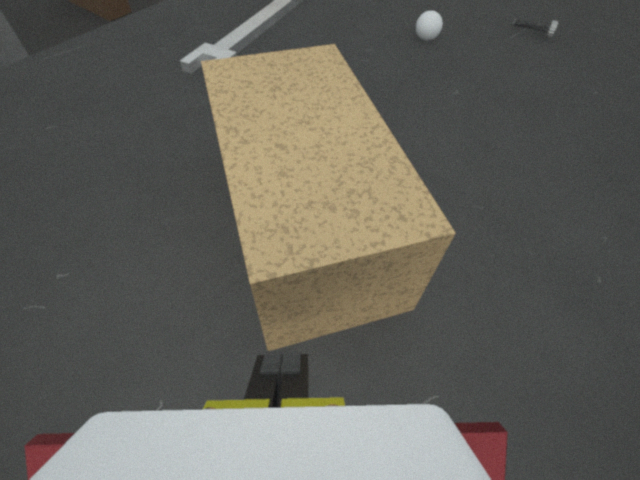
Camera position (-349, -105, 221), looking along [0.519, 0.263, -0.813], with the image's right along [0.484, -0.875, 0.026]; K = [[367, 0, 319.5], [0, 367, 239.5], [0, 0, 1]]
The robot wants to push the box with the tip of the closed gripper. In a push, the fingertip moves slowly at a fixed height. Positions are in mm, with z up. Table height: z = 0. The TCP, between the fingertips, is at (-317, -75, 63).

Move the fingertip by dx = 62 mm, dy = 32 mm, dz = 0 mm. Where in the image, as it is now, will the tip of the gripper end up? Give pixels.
(293, 242)

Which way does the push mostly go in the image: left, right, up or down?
up

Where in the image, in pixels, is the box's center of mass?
(304, 182)

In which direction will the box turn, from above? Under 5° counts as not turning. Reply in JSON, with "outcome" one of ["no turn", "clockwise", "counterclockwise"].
{"outcome": "no turn"}
